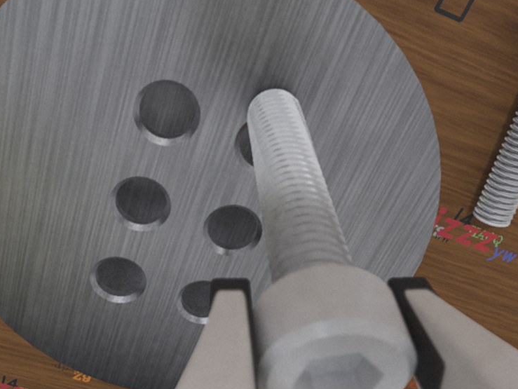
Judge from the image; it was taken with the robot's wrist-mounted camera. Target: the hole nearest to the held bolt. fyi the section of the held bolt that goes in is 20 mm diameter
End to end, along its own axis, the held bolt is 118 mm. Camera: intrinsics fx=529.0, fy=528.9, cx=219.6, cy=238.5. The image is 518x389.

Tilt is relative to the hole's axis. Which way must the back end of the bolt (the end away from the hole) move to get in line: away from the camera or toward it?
Toward it
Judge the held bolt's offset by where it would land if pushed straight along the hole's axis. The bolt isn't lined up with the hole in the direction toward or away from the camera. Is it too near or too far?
Too near
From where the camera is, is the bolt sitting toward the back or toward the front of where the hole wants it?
front
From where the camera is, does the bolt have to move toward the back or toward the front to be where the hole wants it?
back
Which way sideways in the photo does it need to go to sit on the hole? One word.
left
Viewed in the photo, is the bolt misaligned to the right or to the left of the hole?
Right
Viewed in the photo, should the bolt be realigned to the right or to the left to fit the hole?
Left
